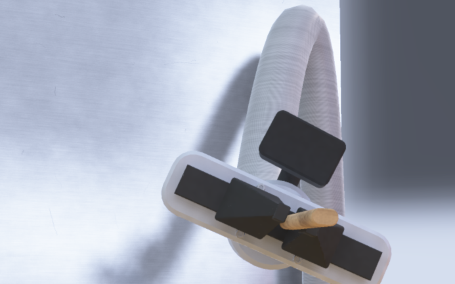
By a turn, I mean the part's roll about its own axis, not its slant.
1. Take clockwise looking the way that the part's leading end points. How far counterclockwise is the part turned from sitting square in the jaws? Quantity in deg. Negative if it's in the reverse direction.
-19
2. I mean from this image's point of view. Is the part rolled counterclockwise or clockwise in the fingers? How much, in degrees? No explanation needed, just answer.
Counterclockwise, 19°
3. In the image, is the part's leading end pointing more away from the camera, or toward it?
Toward
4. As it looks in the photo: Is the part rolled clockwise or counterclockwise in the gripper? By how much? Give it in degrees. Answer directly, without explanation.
Counterclockwise, 19°
